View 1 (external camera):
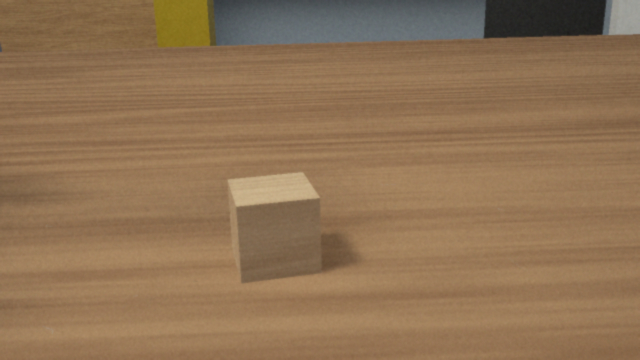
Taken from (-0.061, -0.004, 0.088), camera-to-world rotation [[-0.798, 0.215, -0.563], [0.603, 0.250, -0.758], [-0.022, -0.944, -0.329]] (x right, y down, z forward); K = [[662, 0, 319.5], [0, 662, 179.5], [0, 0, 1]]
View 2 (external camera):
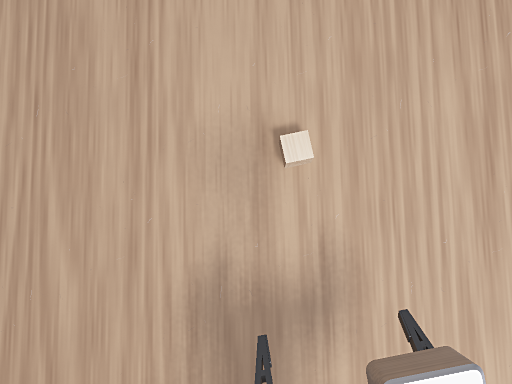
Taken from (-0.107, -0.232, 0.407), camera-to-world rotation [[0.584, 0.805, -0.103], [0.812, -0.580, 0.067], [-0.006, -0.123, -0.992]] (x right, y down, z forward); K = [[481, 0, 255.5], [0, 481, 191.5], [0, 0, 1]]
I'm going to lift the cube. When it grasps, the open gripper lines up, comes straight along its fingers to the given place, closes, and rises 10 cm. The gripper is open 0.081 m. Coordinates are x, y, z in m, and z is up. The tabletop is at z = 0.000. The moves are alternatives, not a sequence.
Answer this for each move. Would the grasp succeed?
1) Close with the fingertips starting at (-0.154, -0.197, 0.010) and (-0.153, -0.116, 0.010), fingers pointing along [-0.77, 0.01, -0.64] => Yes.
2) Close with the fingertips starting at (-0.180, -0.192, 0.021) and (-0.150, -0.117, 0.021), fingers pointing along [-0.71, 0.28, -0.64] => Yes.
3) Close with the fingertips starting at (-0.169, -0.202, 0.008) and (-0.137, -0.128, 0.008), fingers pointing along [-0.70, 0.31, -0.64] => Yes.
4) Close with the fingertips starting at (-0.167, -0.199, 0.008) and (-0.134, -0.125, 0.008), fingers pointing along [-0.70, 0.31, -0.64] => Yes.
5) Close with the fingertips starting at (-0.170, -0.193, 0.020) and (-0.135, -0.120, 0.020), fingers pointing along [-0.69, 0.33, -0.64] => Yes.
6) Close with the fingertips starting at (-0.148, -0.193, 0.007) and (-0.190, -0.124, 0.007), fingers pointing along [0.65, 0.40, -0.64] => No.
